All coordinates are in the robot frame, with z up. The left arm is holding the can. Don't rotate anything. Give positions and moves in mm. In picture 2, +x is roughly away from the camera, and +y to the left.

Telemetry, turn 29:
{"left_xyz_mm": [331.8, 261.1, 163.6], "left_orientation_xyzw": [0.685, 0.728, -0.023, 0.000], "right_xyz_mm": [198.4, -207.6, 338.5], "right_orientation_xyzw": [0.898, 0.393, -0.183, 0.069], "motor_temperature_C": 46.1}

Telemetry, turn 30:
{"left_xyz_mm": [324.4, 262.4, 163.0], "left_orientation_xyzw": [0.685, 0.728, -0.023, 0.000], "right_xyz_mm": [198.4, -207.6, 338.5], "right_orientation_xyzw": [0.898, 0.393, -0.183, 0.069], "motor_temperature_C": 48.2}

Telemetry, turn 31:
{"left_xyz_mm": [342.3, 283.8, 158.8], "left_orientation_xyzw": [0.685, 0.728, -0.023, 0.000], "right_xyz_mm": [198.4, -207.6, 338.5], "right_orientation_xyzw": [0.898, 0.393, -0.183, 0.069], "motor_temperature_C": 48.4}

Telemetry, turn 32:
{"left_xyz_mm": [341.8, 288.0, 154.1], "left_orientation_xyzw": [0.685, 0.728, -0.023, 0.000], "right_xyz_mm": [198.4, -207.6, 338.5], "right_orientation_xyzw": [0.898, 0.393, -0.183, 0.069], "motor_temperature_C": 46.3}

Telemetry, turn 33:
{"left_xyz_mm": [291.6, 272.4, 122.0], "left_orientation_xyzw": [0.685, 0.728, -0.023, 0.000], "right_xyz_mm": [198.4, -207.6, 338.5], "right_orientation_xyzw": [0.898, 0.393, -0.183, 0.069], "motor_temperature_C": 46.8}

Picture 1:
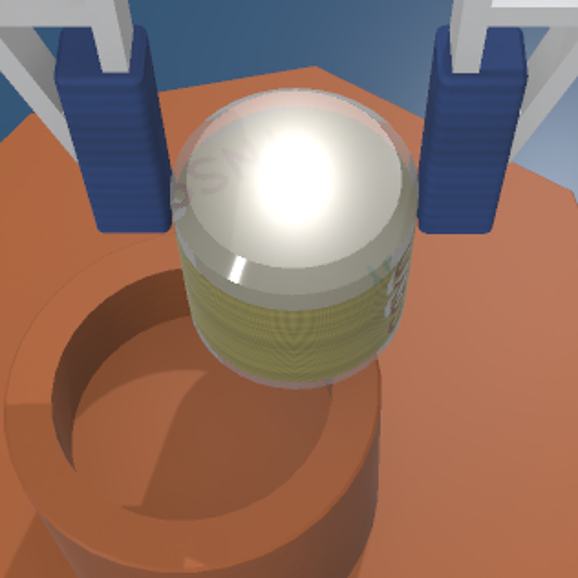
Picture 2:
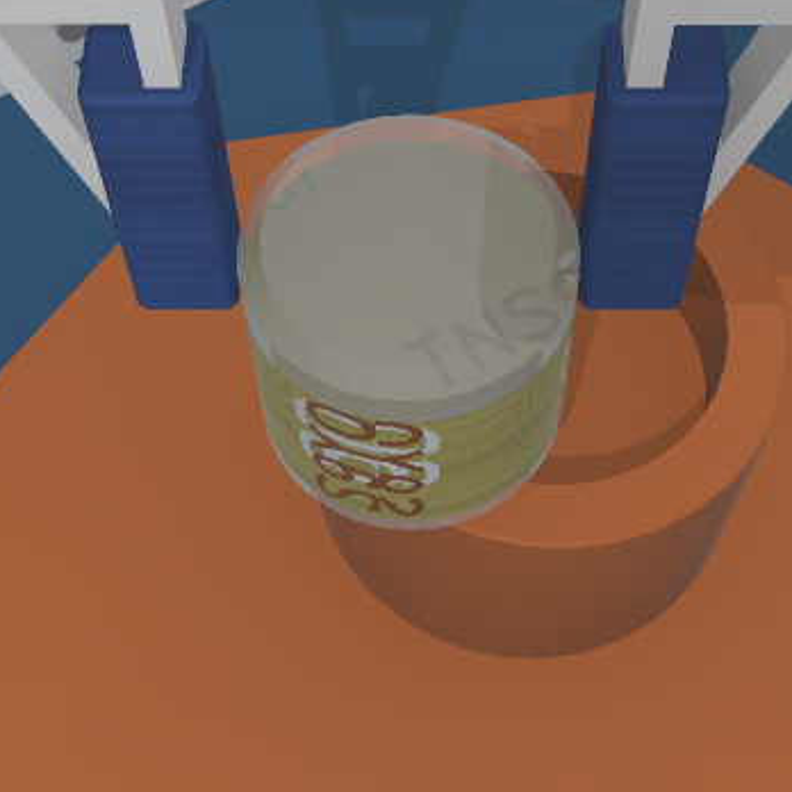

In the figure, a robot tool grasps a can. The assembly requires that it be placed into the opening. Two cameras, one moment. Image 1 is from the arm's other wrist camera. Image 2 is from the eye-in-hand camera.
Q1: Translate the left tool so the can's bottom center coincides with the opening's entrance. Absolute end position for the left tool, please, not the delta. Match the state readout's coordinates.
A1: [303.2, 260.0, 119.2]
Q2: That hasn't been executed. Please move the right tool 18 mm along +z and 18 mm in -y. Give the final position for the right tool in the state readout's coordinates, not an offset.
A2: [198.4, -225.6, 356.5]
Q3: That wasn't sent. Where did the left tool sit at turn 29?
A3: [331.8, 261.1, 163.6]
